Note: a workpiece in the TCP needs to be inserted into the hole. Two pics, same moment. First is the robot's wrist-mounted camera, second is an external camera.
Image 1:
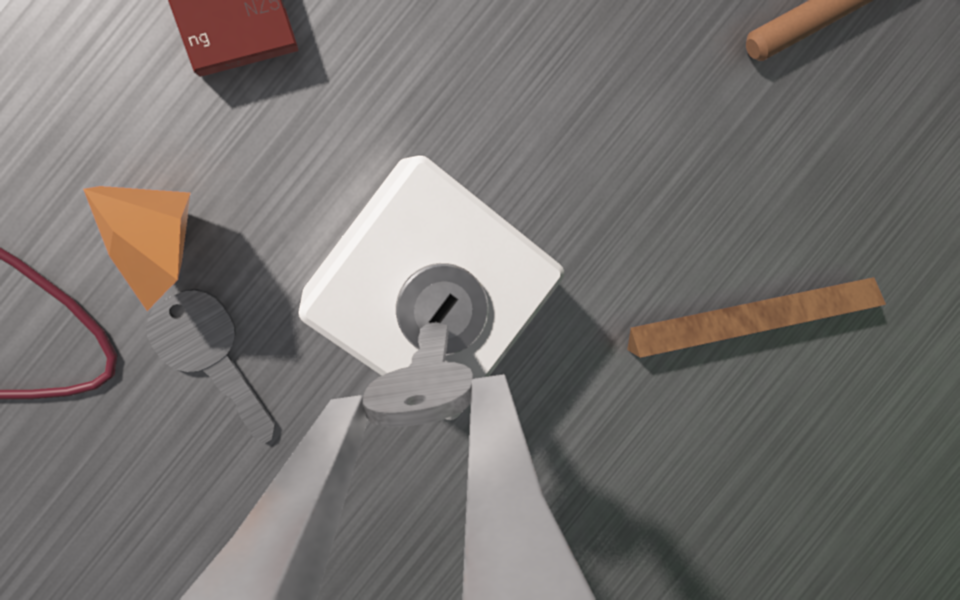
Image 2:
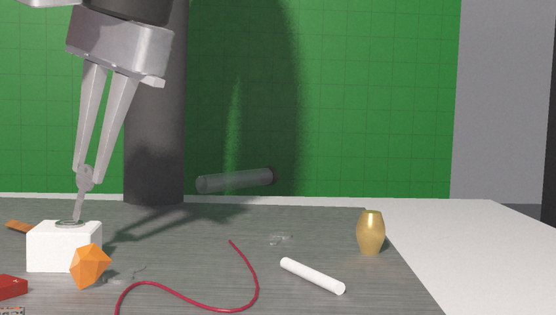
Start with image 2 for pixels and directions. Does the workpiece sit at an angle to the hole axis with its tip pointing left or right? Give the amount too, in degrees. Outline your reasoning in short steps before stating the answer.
Tip at (75, 221)
30 mm back along its center line: (83, 185)
If it were straight, that would be at (75, 183)
The difference has a component of 8.4 px right
At about 1.36 px/mm, that's 8.4 / 1.36 = 6.2 mm
Its tail end leans asin(6.2 / 30) = 12° that way, so its tip points left
Answer: 12° left

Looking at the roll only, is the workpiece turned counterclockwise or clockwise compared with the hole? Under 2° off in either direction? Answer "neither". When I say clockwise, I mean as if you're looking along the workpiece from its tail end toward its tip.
clockwise

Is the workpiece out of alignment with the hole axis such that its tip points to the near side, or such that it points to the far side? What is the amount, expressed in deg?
8° to the far side

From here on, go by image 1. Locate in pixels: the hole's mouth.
(443, 310)

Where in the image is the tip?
(432, 326)

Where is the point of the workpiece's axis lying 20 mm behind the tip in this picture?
(425, 359)

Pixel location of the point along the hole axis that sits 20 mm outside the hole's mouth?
(458, 328)

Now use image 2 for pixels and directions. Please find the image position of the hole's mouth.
(69, 222)

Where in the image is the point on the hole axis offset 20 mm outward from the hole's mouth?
(69, 196)

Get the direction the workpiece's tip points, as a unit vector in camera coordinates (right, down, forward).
[-0.27, 0.95, 0.18]

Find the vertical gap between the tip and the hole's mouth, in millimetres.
0.5

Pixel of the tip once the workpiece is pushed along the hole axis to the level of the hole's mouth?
(75, 222)

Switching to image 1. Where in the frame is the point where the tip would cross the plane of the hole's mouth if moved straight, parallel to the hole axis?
(431, 326)

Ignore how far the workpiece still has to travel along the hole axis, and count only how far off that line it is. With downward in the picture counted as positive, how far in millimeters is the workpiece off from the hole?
+3.6 mm
